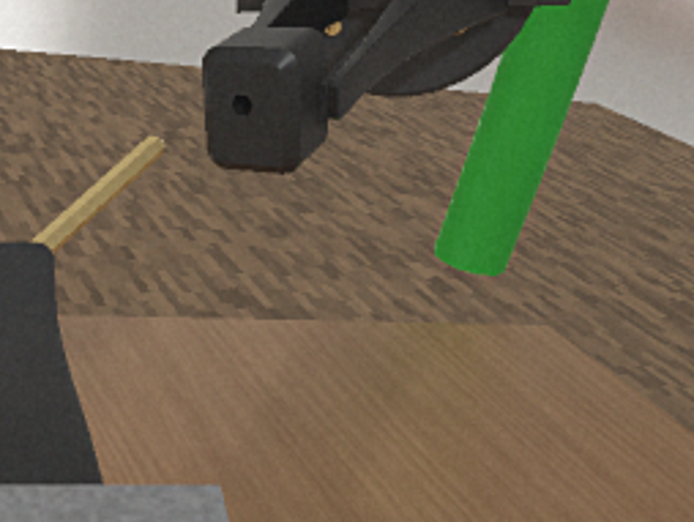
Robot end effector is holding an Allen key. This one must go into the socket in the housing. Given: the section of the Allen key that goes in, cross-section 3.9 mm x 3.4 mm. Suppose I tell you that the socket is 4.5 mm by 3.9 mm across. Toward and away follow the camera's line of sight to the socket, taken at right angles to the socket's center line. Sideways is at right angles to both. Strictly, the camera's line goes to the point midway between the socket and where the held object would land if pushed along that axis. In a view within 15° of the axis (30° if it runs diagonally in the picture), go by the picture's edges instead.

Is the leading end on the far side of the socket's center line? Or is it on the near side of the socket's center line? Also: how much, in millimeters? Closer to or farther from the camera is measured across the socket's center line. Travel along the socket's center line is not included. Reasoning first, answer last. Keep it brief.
Leading end at [156, 144], socket at [242, 105]
Gap along the axis ≈ 24.8 mm
Pushed straight in, it lands at [219, 99]
Its miss has a component of 14.6 px to the far side
Scale that way ≈ 4.71 px/mm
Offset = 14.6 / 4.71 = 3.1 mm
Answer: 3.1 mm to the far side

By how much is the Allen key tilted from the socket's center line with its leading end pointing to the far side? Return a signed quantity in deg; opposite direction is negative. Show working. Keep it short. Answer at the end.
If it were straight, the Allen key would be seen about 36° from end-on
It's seen about 47° from end-on
Its rear end leans 47 - 36 = 11° to the far side, so its leading end points to the near side
Answer: -11

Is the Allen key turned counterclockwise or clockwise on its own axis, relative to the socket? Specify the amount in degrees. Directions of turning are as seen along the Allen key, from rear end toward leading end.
Unclear from this view: somewhere between 12° clockwise and 23° counterclockwise. A closer look or another angle would help.

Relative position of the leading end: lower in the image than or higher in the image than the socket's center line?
higher

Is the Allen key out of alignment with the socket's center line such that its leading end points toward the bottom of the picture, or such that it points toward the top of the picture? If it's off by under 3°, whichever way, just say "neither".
up
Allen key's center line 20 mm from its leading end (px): [88, 205]
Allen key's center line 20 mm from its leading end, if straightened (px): [96, 187]
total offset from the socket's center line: 4.6 mm
